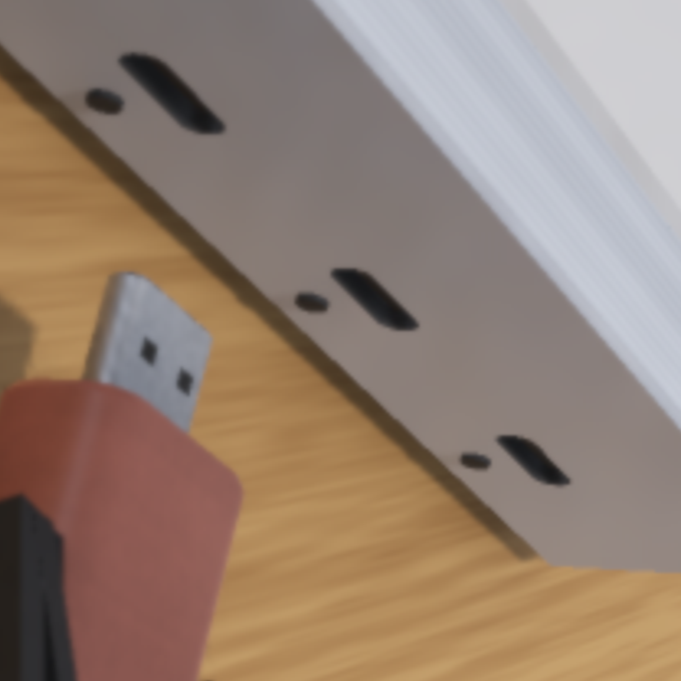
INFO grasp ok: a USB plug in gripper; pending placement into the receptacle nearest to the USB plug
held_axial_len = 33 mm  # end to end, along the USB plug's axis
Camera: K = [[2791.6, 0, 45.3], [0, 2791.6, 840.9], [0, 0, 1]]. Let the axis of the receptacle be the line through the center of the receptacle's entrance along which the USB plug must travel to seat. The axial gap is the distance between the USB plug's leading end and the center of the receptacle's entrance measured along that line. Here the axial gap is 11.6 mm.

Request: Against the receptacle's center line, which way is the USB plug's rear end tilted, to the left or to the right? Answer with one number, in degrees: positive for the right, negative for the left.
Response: 0
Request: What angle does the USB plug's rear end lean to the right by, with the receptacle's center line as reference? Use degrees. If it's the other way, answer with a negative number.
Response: 0
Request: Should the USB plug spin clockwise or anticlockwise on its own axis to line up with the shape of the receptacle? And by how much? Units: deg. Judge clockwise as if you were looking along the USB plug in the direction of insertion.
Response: 0 deg
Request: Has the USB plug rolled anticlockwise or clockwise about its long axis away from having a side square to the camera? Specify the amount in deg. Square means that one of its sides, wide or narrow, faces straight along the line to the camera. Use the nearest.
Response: 36 deg anticlockwise
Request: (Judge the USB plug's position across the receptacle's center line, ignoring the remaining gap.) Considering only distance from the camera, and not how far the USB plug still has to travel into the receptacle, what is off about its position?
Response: It is too close to the camera
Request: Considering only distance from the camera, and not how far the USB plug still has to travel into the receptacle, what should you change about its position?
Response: Move it farther from the camera
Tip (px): (161, 305)
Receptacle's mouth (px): (172, 95)
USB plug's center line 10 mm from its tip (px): (113, 491)
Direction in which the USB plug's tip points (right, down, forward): [0.25, -0.95, 0.17]
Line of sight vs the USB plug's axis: 69 deg
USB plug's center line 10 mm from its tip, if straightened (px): (113, 491)
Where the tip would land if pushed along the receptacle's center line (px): (216, 94)
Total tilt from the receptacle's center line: 0 deg
